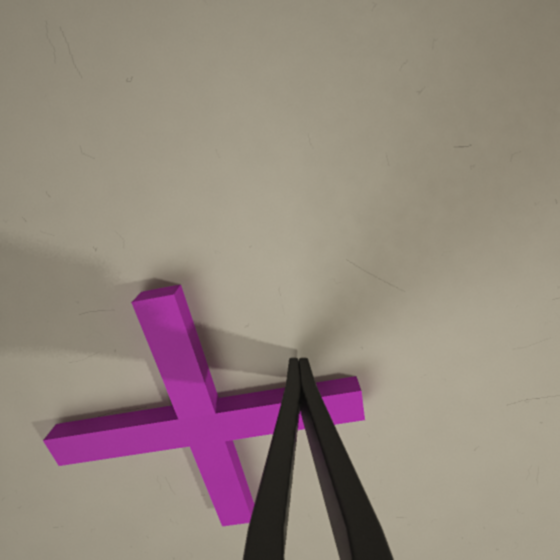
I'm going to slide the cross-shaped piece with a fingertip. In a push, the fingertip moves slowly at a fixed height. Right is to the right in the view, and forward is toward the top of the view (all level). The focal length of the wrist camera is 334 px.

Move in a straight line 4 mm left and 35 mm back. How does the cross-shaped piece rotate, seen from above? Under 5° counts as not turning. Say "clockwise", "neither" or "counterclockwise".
clockwise
